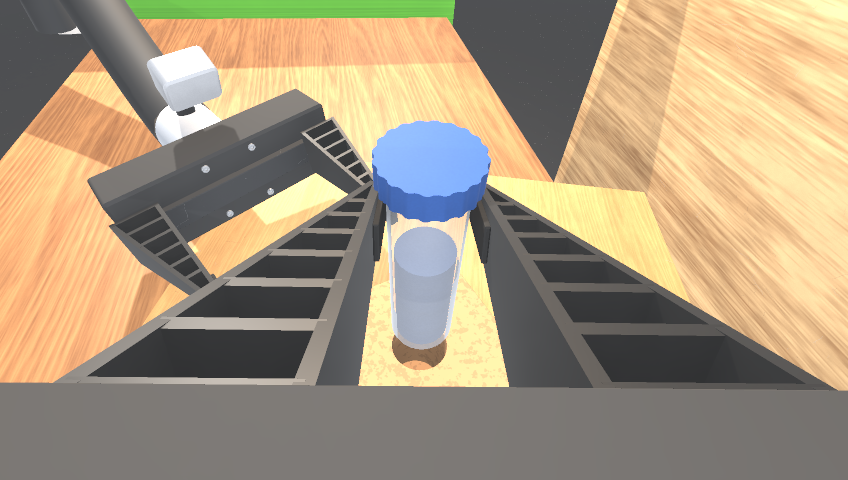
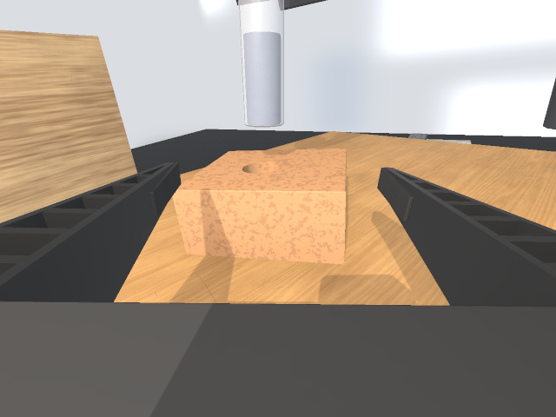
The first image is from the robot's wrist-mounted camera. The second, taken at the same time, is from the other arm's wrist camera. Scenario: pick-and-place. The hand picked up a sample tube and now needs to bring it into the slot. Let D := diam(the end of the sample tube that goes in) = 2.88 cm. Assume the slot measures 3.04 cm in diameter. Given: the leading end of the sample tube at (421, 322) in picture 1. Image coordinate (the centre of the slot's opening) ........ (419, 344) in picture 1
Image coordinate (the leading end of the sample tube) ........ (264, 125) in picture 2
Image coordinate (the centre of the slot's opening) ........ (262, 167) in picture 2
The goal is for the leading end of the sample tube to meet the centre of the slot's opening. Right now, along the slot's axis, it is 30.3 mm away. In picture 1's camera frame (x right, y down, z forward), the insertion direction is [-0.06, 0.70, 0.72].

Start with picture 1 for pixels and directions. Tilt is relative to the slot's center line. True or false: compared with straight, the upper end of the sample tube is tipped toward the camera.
True

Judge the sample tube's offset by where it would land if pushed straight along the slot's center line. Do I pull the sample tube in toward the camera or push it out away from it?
Push it out away from the camera, 5.8 mm.

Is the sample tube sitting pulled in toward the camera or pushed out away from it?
Pulled in toward the camera, 5.8 mm.

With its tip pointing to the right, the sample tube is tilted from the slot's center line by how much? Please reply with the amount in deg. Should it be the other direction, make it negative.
1
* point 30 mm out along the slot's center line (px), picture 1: (422, 313)
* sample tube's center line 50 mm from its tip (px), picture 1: (424, 261)
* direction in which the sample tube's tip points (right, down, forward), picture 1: [-0.03, 0.64, 0.77]
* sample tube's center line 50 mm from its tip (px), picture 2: (262, 47)
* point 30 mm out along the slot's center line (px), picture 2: (257, 126)
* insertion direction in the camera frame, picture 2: [0.08, 0.91, 0.41]
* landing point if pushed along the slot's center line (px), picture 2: (267, 165)
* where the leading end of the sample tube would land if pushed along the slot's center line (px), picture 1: (418, 354)

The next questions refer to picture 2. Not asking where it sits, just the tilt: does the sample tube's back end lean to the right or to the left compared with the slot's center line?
right
